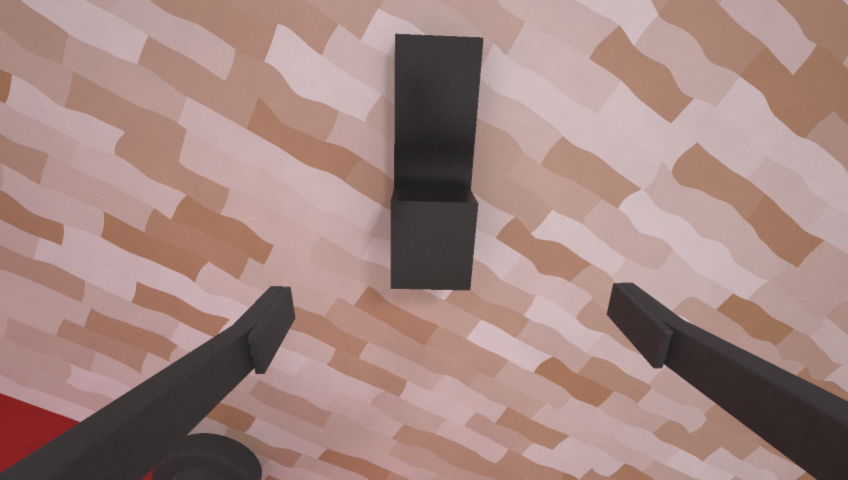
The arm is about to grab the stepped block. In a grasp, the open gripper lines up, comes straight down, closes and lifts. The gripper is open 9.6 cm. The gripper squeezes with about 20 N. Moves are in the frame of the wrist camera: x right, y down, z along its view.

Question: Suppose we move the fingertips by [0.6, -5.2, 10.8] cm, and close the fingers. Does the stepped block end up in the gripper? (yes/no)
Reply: no
